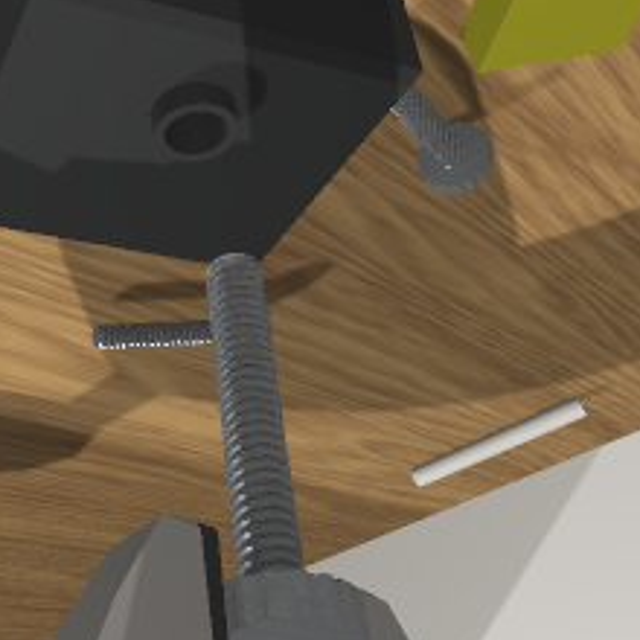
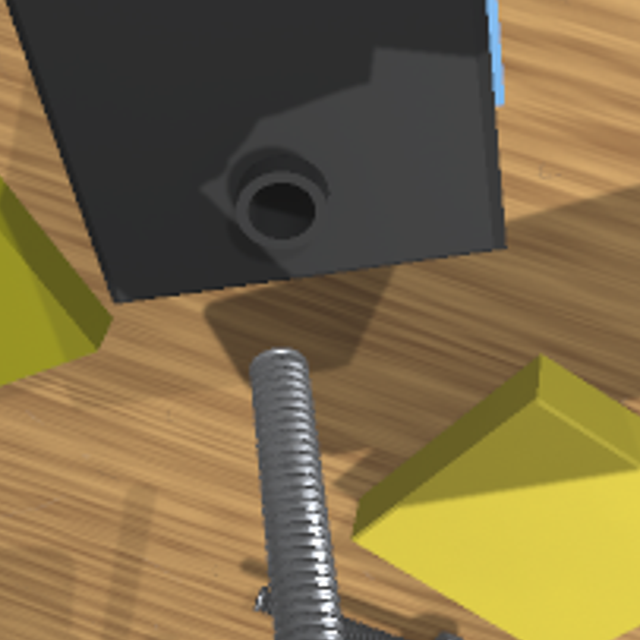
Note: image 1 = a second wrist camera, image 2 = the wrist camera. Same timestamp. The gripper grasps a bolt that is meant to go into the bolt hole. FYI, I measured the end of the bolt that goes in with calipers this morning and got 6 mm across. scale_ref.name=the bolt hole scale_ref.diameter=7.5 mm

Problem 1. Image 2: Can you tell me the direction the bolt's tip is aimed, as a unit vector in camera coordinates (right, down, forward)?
[0.00, -0.76, 0.64]
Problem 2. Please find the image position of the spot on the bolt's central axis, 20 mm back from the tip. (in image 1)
[252, 424]
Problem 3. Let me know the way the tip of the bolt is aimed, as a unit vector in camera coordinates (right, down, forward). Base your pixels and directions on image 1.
[0.00, -0.76, 0.64]
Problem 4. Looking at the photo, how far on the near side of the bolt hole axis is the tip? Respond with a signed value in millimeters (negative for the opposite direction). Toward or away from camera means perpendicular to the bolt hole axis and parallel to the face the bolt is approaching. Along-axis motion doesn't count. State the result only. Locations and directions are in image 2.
-3.5
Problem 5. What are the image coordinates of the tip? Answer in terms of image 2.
[278, 366]
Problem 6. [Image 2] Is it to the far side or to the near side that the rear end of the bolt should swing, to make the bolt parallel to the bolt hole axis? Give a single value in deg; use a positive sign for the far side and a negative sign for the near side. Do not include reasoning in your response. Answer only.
-6
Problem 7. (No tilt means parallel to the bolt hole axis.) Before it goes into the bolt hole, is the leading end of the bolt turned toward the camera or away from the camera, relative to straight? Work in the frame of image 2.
toward
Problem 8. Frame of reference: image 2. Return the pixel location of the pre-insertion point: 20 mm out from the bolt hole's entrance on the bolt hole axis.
[273, 324]
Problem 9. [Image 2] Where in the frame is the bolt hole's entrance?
[281, 211]
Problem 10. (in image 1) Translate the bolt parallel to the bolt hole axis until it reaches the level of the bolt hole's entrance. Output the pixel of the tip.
[209, 113]
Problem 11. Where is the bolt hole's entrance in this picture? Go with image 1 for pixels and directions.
[195, 133]
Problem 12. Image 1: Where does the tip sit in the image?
[233, 270]
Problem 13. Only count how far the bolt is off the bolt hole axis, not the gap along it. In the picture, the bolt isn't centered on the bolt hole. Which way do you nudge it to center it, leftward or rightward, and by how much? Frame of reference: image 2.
Leftward, 0.8 mm
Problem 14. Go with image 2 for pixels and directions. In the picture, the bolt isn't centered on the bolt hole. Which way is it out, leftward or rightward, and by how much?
Rightward, 0.8 mm
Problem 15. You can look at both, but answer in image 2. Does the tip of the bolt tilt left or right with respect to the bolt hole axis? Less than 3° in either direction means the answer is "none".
left
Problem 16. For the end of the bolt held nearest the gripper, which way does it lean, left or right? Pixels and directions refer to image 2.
right
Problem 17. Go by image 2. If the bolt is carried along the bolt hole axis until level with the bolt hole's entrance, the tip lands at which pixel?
[287, 238]
